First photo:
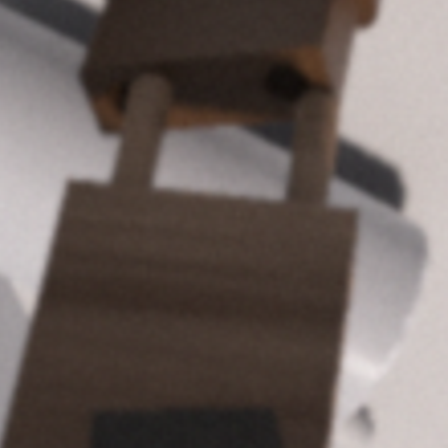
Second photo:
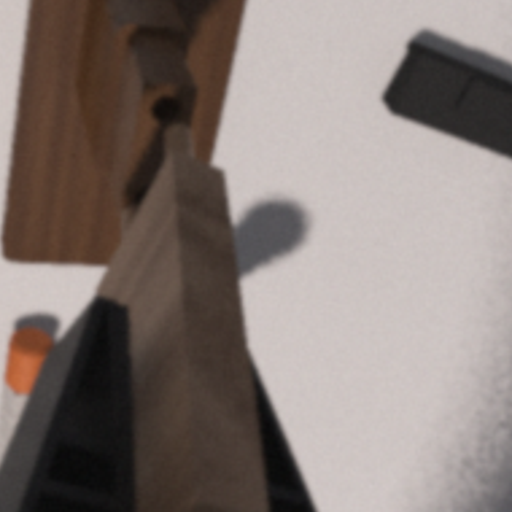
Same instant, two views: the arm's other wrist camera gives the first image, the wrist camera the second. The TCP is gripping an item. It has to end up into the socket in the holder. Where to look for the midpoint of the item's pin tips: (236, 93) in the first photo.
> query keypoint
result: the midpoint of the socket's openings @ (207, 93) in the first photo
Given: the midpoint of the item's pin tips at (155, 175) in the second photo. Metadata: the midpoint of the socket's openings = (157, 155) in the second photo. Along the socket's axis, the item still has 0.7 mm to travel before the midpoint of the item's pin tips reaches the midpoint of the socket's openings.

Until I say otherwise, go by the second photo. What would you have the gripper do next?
Swing the item's back end 7° right and 4° away from the camera, pivoting on its tip. Twist it 16° counterclockwise, as seen from its back end. Shift the item 1.2 mm right and 3.0 mm towards the camera. Then slide it straight in.
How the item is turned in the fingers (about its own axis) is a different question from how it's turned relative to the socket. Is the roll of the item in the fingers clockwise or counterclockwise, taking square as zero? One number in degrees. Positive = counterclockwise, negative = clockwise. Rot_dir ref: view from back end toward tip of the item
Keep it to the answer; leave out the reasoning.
3
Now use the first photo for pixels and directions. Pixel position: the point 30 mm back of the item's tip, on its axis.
(189, 342)
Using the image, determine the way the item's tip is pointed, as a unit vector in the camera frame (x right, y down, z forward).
[0.20, -0.82, 0.54]
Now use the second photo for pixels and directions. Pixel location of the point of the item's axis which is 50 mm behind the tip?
(164, 381)
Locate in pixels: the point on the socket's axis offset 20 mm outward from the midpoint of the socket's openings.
(180, 226)
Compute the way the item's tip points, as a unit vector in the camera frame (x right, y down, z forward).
[0.04, -0.57, 0.82]
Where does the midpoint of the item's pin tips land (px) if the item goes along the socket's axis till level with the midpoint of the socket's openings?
(154, 172)
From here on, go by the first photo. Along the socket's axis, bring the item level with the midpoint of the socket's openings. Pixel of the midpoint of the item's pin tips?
(238, 89)
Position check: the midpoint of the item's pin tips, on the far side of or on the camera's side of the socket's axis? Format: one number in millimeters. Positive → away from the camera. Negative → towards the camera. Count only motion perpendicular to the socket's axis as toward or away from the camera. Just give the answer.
-1.6
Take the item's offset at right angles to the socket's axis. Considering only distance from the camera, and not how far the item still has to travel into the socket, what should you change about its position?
Move it farther from the camera
